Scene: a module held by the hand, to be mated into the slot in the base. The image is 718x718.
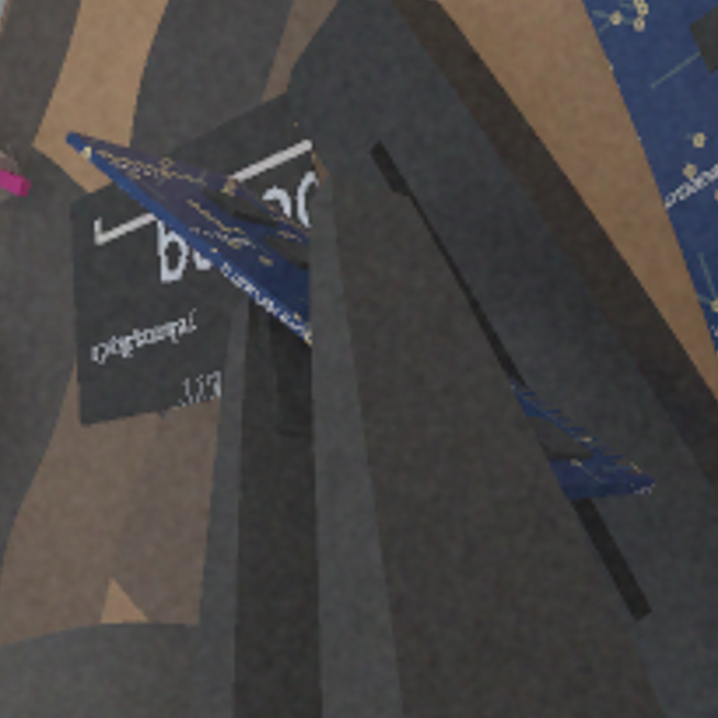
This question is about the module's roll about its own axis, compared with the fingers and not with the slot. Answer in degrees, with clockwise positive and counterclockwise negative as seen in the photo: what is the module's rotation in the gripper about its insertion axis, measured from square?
-21°

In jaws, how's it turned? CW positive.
-21°

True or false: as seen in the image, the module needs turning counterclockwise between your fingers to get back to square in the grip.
False

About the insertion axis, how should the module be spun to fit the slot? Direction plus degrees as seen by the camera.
CW 22°

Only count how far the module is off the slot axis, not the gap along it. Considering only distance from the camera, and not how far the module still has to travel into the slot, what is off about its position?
It is too far from the camera

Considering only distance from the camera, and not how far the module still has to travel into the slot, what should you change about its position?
Move it closer to the camera

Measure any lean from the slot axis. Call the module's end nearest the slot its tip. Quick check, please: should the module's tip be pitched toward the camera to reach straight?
Yes

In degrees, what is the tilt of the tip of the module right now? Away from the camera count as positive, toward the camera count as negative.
+8°

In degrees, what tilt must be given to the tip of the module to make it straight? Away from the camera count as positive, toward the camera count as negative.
-8°

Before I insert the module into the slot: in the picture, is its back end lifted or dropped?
Lifted

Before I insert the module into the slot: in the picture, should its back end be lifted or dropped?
Dropped

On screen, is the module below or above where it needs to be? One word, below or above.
above
